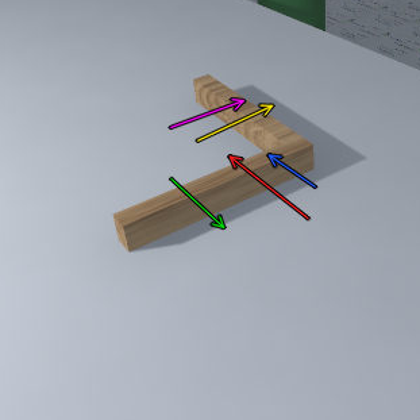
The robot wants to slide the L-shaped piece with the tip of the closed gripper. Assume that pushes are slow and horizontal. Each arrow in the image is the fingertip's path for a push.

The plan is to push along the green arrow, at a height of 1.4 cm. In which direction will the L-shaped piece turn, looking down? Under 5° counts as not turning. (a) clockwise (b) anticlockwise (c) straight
b
